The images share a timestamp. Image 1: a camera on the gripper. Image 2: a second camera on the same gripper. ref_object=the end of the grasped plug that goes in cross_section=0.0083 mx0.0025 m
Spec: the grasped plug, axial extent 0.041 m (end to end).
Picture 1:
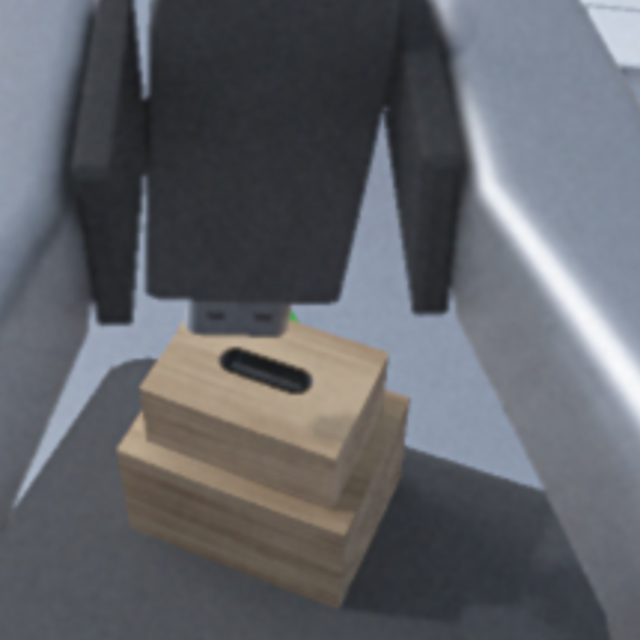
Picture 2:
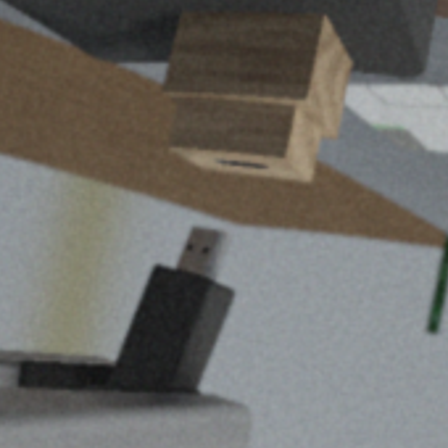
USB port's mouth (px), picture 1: (265, 370)
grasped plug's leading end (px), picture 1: (236, 324)
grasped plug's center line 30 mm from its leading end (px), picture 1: (267, 67)
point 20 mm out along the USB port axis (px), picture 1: (264, 207)
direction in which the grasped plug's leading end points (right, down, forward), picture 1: [-0.08, 0.66, 0.75]
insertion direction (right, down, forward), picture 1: [0.01, 0.77, 0.64]
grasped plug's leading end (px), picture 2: (212, 230)
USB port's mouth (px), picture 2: (240, 164)
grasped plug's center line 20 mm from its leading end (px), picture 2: (159, 361)
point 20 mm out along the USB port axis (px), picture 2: (213, 293)
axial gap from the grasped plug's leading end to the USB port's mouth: 11 mm
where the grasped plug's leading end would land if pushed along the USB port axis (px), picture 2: (229, 154)
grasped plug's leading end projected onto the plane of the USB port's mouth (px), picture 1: (239, 410)
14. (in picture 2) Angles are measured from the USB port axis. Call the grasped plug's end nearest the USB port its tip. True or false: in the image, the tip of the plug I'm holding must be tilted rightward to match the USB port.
False
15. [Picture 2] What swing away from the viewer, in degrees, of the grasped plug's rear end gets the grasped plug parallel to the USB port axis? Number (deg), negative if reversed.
2
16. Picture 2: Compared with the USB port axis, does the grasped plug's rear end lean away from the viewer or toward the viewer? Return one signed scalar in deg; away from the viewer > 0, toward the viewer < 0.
-2
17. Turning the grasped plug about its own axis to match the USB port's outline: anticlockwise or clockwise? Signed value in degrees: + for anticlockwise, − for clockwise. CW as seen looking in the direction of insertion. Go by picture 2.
-25
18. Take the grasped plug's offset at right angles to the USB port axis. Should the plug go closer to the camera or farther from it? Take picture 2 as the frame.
Farther
